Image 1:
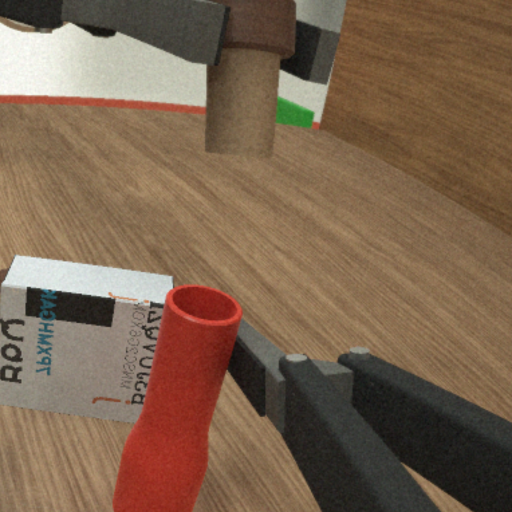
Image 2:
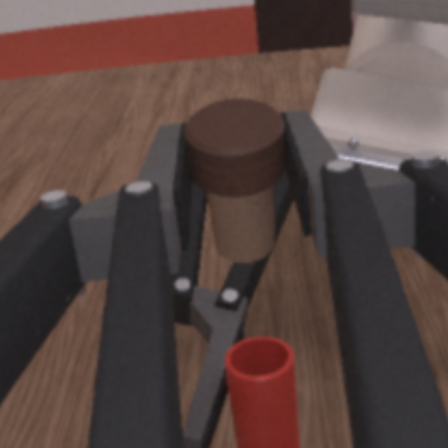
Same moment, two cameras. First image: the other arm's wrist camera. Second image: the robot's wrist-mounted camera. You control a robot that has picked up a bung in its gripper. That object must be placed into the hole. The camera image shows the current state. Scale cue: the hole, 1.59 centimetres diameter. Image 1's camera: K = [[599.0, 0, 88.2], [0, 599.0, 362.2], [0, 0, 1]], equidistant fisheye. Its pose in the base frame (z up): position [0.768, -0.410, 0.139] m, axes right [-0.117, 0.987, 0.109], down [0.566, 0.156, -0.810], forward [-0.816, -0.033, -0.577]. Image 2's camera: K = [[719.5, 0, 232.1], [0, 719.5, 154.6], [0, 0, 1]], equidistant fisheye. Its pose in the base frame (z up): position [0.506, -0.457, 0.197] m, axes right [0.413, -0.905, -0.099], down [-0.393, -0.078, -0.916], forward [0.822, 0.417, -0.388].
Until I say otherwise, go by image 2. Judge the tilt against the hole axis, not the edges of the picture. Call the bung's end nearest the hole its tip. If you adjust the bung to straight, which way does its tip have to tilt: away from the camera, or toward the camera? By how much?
Toward the camera, 13 degrees
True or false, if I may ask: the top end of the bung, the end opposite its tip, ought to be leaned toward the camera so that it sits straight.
False
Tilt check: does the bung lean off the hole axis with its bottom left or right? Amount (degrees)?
Left, 1°
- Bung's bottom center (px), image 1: (238, 154)
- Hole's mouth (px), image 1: (204, 303)
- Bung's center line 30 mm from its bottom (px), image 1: (244, 17)
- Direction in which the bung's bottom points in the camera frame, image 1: [-0.02, 0.92, 0.40]
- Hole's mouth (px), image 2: (259, 356)
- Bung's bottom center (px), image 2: (244, 241)
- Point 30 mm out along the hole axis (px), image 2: (249, 263)
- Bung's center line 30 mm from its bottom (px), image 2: (235, 140)
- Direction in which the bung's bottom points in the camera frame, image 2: [0.08, 0.81, 0.59]
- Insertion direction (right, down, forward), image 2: [0.10, 0.92, 0.39]
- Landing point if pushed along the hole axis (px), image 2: (257, 358)
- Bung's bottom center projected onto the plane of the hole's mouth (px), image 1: (205, 301)
